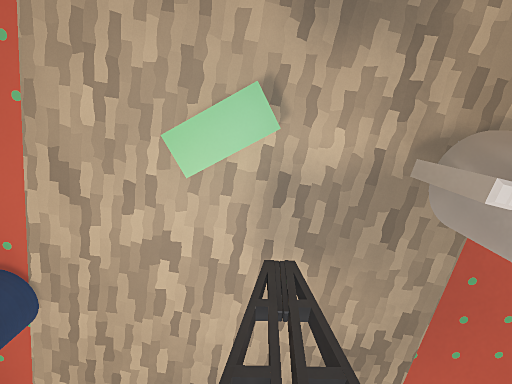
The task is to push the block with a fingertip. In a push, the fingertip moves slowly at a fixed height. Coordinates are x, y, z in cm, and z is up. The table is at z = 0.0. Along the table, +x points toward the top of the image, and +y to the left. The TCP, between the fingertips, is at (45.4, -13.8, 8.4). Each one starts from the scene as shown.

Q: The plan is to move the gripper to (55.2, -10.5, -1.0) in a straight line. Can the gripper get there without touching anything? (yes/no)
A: no

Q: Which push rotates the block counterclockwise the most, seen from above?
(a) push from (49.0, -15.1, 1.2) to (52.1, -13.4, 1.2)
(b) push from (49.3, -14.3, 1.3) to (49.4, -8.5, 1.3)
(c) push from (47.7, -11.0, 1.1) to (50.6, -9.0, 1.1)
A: (a)

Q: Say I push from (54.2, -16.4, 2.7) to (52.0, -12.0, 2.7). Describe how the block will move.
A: It slides along with almost no turn.
